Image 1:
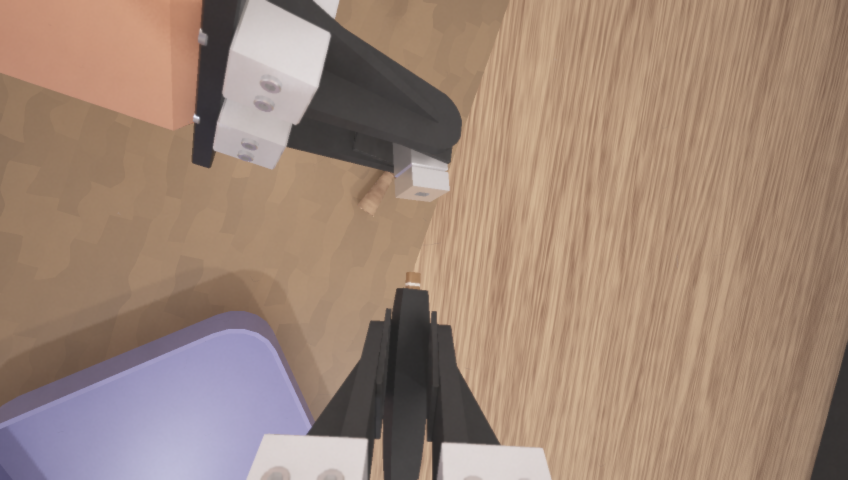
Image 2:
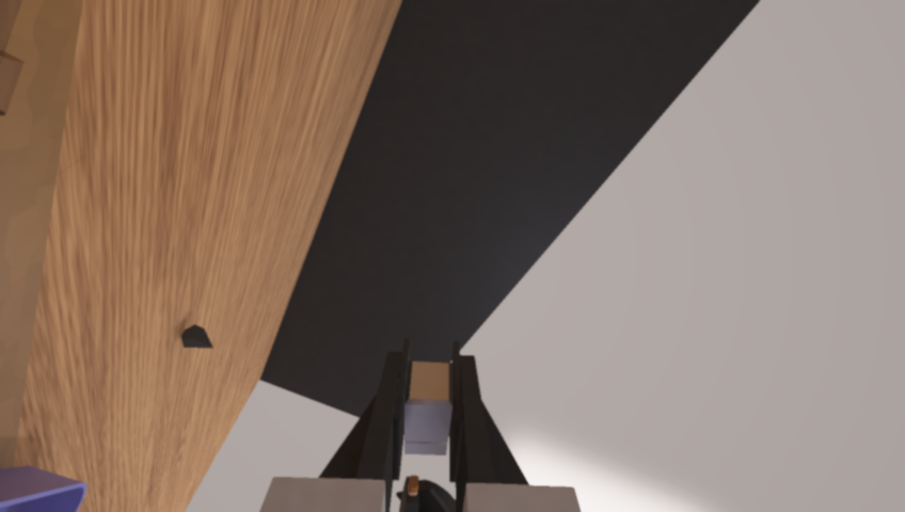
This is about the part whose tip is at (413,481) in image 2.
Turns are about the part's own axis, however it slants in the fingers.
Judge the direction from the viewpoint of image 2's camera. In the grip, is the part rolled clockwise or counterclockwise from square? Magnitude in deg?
32° counterclockwise

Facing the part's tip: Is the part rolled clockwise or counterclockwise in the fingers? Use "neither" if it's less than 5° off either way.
Counterclockwise
